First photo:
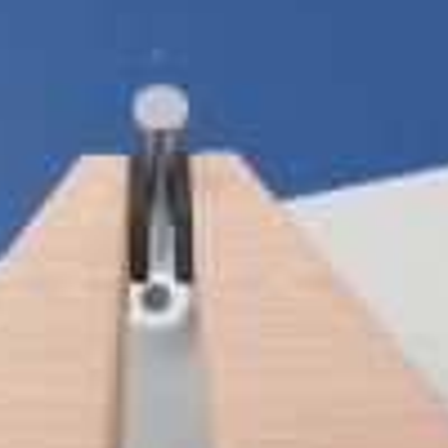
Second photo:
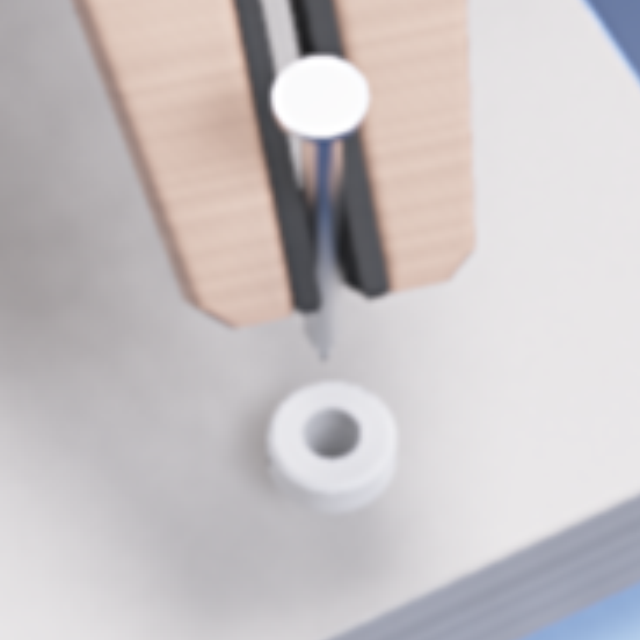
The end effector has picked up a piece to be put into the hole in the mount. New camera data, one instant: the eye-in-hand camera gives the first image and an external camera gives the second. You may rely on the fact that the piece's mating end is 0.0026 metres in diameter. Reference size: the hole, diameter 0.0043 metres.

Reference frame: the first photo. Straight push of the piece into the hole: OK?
Yes. It's lined up and straight, so guide it straight in.
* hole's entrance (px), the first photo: (156, 298)
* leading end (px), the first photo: (159, 261)
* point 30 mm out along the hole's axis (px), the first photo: (154, 165)
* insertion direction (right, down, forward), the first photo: [0.01, 0.64, 0.77]
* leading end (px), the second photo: (323, 359)
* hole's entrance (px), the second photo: (331, 433)
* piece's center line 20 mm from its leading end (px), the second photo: (321, 197)
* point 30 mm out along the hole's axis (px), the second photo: (332, 194)
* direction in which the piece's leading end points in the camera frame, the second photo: [-0.02, 0.60, 0.80]
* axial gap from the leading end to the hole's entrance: 9.6 mm
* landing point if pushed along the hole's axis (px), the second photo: (323, 432)
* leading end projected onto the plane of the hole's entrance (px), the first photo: (160, 299)
